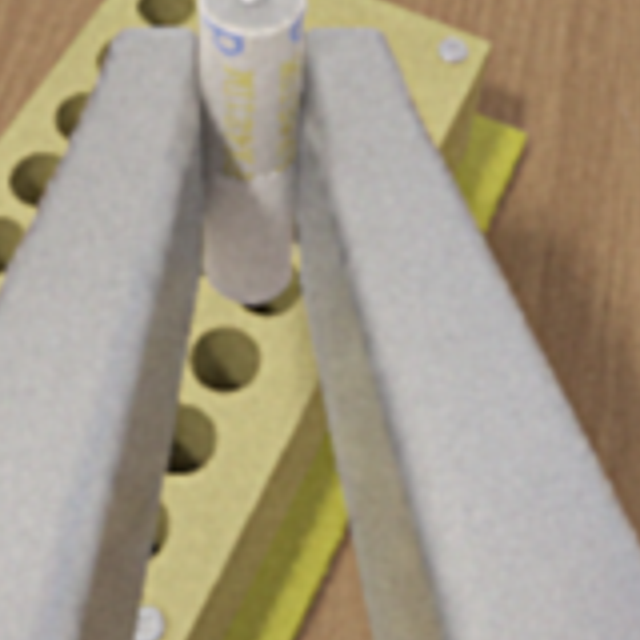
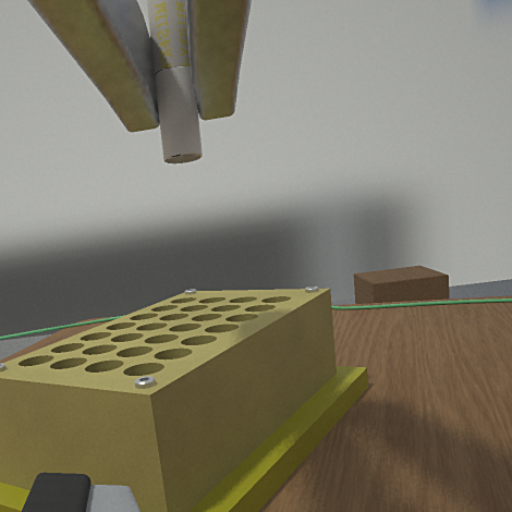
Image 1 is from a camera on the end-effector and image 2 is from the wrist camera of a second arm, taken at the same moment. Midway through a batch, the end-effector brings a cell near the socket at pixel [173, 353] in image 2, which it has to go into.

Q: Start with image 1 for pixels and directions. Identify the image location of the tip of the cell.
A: x=248, y=269

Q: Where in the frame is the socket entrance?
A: x=180, y=439

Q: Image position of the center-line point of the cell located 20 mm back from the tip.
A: x=250, y=157

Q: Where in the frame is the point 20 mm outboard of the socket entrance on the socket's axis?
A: x=175, y=383

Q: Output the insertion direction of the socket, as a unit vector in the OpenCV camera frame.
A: [0.00, 0.64, 0.77]

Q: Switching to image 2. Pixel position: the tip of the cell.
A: x=183, y=159

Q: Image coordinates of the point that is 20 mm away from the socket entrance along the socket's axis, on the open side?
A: x=163, y=286

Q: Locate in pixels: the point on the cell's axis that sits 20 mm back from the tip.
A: x=175, y=83

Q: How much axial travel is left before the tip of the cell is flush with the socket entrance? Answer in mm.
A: 53.8 mm

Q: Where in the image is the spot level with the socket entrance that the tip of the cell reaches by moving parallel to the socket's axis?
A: x=206, y=351

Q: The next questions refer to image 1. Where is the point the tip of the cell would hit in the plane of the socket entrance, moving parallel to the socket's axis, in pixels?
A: x=246, y=443

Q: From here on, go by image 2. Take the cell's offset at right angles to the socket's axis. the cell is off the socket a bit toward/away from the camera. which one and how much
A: toward, 1.8 mm

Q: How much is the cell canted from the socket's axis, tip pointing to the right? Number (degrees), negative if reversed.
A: -1

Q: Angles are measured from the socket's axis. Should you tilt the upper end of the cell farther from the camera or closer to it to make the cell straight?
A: closer

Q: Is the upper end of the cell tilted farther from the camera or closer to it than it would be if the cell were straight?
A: farther

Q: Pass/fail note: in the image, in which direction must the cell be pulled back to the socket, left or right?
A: Left

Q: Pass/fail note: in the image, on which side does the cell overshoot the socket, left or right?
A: Right

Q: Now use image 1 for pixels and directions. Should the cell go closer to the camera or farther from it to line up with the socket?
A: Farther
